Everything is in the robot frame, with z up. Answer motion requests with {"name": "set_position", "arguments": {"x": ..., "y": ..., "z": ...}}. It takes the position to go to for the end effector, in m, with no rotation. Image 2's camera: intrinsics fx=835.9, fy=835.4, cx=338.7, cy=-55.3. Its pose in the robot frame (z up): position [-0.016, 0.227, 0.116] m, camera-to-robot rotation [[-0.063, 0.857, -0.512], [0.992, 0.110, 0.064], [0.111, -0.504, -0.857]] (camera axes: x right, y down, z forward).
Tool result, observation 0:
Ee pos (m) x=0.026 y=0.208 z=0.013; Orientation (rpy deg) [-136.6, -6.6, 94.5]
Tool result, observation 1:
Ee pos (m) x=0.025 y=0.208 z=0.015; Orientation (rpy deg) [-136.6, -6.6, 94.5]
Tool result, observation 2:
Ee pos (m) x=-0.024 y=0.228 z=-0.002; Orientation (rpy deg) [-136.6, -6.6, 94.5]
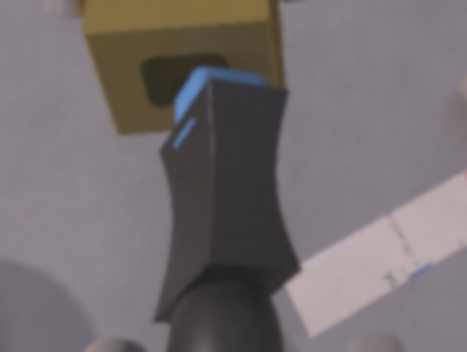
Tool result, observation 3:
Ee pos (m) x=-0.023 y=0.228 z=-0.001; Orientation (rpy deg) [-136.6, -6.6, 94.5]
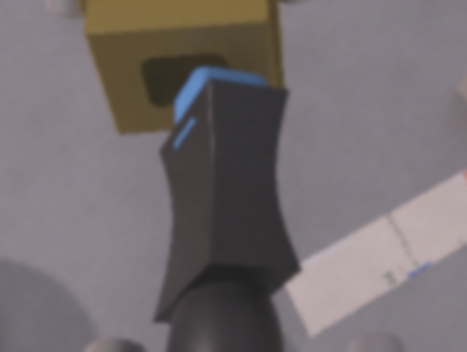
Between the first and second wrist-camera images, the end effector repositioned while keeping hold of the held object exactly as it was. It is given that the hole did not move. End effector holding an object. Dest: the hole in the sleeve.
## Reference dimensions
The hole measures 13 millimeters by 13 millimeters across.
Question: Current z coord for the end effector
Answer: -0.001

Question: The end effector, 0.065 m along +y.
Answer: {"name": "set_position", "arguments": {"x": -0.023, "y": 0.293, "z": -0.001}}

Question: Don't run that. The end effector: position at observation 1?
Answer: x=0.025 y=0.208 z=0.015
